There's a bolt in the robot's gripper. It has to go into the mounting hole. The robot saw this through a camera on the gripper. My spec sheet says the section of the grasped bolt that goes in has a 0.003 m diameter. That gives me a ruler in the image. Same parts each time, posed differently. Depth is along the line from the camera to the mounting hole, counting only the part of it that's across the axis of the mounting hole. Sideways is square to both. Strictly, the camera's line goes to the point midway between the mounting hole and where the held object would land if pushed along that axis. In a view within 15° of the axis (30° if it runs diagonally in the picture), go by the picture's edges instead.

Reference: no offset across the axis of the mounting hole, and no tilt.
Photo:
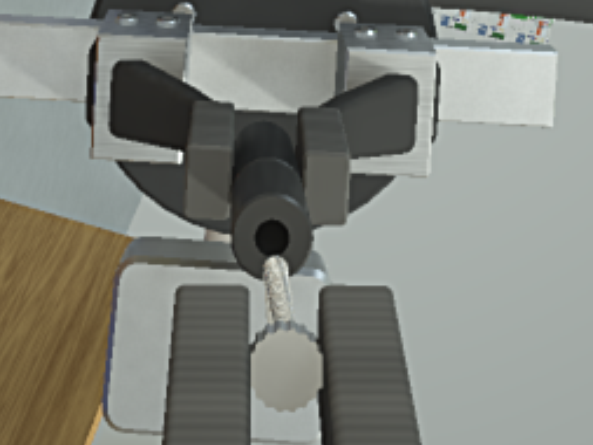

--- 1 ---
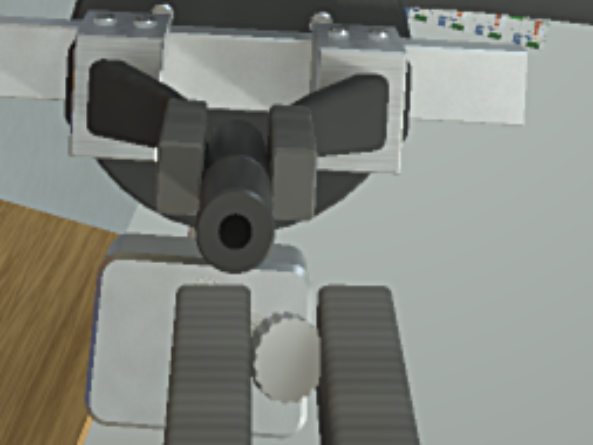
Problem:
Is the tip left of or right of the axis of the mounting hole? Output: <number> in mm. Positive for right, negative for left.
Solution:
-3.5
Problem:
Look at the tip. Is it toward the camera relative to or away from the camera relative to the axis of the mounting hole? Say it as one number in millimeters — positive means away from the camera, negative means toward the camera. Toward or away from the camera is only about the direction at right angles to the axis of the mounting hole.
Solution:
1.5
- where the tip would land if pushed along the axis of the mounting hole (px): (209, 242)

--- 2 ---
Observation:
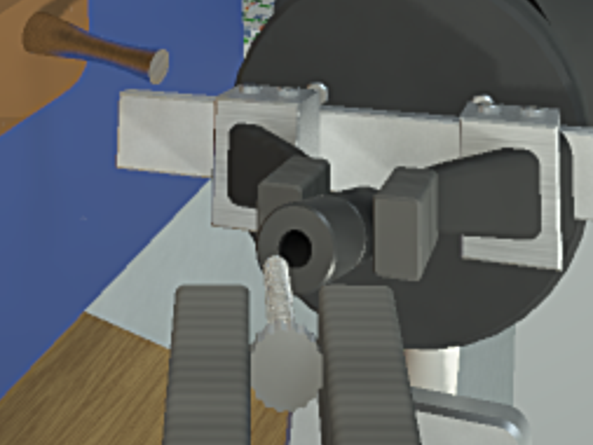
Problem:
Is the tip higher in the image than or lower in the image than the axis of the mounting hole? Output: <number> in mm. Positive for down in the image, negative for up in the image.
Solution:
1.2
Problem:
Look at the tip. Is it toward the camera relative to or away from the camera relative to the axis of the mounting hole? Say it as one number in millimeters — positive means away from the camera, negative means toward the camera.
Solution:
-0.2
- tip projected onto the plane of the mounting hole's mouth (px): (299, 257)

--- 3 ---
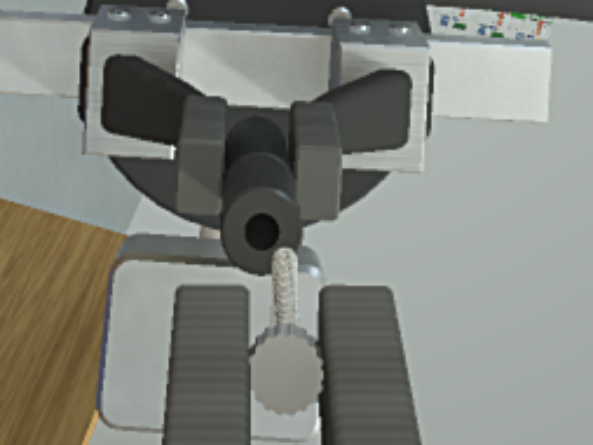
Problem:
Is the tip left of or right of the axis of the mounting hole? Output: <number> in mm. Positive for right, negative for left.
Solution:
2.5
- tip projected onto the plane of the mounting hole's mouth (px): (280, 231)

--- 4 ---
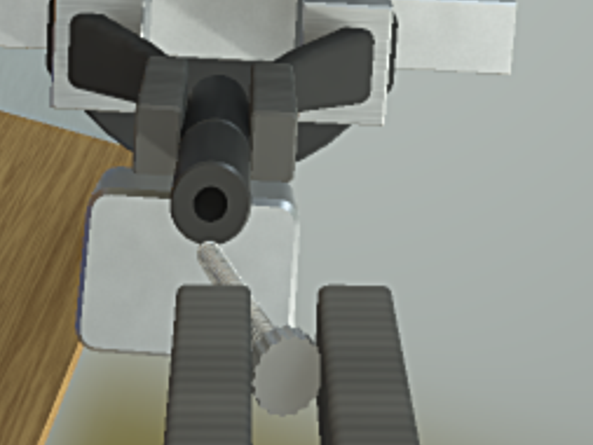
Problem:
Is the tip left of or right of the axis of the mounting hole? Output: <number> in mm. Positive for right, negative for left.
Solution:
0.1
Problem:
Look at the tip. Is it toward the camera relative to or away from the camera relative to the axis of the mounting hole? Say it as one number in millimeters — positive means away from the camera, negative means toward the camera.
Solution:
0.5
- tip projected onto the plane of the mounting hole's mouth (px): (211, 208)

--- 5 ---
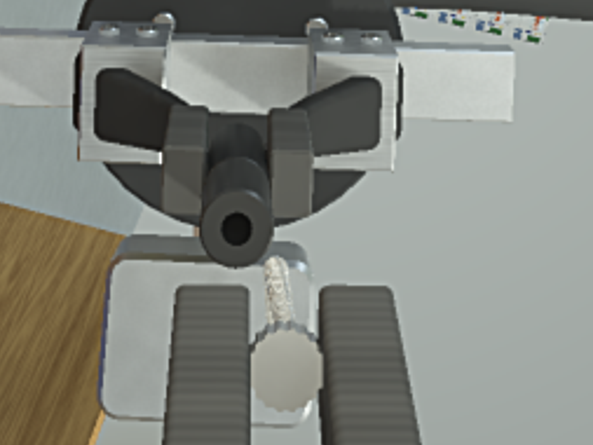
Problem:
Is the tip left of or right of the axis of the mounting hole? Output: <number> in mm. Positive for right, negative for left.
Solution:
4.8
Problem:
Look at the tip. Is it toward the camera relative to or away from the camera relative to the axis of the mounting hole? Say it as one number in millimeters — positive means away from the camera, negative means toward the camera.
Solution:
-2.8
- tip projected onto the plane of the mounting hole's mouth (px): (268, 206)

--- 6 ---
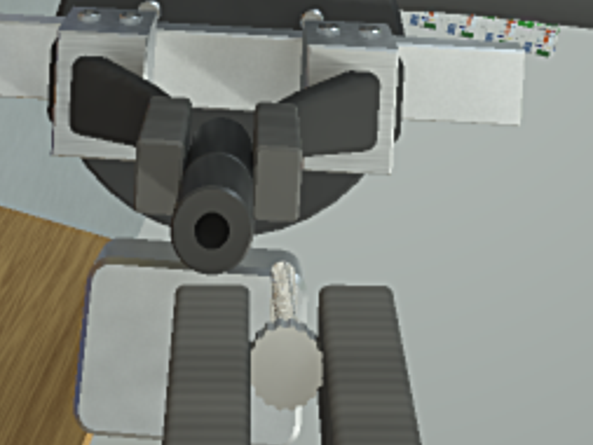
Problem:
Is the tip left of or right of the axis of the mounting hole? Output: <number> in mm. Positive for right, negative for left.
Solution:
8.8
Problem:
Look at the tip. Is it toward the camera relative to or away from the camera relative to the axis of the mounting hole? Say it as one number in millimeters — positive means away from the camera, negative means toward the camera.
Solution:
1.8
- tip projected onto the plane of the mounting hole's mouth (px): (279, 245)

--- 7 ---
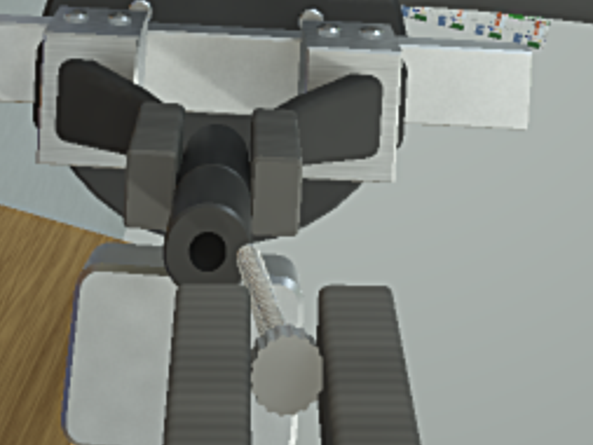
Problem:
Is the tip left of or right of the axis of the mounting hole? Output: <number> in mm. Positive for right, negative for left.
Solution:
4.9
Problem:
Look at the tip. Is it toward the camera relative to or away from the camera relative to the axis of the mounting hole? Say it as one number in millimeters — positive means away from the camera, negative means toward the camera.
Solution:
0.0
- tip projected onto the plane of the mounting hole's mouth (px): (248, 252)
